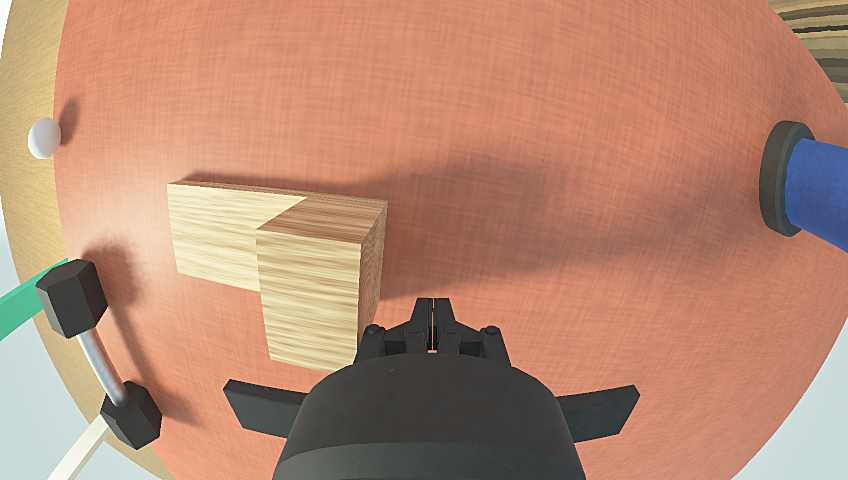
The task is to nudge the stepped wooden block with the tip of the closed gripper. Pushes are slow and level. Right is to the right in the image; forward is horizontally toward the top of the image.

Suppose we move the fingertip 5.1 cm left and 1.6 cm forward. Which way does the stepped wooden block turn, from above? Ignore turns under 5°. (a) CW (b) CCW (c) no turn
c

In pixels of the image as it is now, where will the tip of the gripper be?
(320, 275)

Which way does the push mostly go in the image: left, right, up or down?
left

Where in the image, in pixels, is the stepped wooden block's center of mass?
(293, 260)
